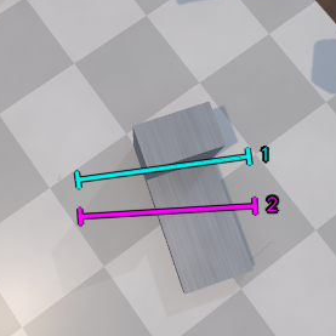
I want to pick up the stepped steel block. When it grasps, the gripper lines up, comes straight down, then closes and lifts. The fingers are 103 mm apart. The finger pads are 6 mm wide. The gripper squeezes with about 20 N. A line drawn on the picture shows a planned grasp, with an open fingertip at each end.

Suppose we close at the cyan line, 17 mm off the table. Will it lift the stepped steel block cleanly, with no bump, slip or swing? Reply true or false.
true
